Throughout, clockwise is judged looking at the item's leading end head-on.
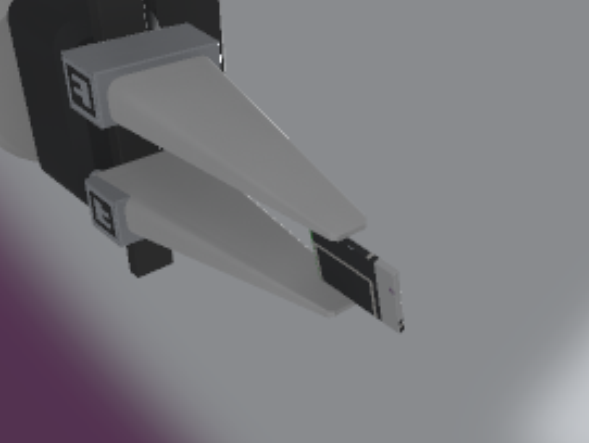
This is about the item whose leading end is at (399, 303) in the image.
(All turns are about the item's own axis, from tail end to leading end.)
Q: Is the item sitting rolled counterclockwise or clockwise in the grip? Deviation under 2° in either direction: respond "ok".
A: Counterclockwise

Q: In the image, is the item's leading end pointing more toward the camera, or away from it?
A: Toward

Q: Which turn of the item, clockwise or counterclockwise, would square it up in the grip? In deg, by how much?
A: 13° clockwise
